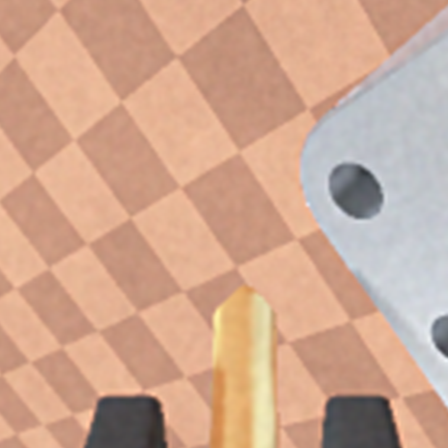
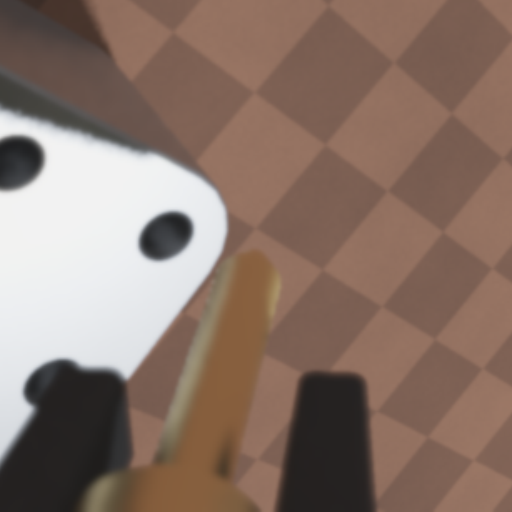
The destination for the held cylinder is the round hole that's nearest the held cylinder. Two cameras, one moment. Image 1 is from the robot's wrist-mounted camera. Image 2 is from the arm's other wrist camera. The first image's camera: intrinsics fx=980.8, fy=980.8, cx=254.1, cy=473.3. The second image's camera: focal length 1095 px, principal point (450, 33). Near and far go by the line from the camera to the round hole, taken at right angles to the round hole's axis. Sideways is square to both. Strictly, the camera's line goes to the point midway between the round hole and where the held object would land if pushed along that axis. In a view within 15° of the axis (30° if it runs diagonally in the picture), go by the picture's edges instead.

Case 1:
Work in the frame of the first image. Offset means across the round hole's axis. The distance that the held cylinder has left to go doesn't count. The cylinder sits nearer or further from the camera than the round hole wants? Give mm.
Further, 8 mm.
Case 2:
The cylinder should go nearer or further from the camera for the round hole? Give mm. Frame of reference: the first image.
Nearer, 8 mm.
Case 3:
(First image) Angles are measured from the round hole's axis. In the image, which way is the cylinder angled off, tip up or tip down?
Tip up
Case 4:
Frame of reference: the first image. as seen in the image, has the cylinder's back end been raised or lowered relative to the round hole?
it's been lowered.
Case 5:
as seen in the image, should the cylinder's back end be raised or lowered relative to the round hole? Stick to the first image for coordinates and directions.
it should be raised.
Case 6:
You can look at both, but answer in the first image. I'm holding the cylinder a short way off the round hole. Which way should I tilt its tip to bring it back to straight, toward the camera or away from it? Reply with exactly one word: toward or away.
toward
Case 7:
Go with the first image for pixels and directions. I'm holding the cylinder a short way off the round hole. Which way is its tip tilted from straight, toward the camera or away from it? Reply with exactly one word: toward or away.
away
